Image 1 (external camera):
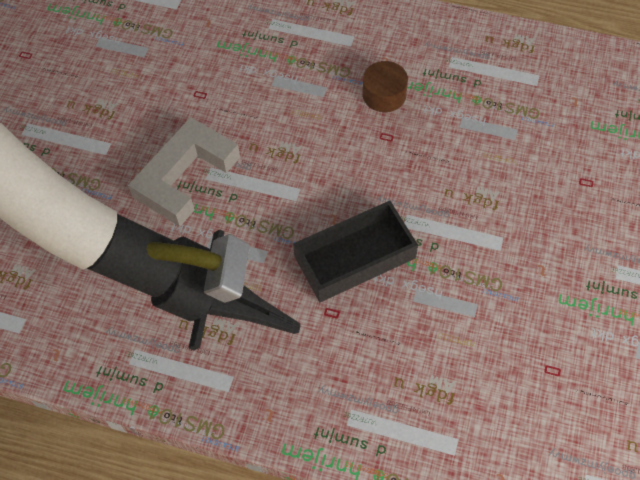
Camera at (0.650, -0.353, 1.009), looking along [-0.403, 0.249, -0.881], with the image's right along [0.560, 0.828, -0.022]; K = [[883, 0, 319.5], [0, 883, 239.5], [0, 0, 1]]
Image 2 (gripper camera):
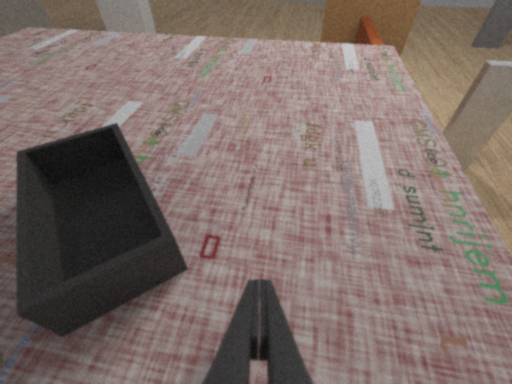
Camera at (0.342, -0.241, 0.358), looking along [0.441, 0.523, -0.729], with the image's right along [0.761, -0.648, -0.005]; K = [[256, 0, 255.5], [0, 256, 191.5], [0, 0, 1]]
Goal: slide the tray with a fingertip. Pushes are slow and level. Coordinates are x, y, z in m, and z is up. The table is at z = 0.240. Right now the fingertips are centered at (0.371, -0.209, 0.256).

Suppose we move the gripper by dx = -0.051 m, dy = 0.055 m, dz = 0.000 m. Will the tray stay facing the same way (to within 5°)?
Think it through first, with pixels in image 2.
The push goes from (259, 286) to (87, 266).
In image 2, it goes mostly left.
The center of mass is at (99, 210). Projected to the push's height, it's at (94, 203).
The push's line passes below the center of mass.
Pushing left, below the center of mass, turns it clockwise.
Answer: No.
